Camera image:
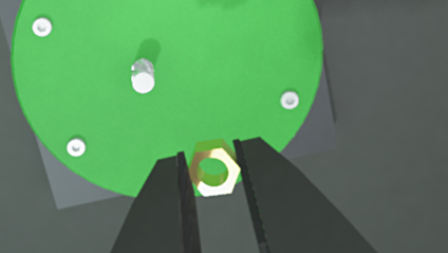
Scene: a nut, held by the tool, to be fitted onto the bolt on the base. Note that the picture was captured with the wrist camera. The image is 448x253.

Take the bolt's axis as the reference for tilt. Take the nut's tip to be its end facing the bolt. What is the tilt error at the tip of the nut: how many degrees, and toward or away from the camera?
6° away from the camera
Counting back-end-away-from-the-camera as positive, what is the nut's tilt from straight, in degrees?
-6 degrees
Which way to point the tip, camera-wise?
Toward the camera.
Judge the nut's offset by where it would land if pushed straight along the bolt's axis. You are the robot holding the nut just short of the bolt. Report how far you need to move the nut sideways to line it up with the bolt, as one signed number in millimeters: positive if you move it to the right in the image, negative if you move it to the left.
-14.1 mm
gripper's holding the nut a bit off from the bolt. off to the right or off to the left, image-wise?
to the right
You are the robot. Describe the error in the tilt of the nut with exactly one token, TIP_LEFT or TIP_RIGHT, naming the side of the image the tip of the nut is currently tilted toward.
TIP_RIGHT
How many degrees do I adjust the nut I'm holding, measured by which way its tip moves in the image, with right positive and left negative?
-9°
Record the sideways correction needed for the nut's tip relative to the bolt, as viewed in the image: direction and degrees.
Left, 9°
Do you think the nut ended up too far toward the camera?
No
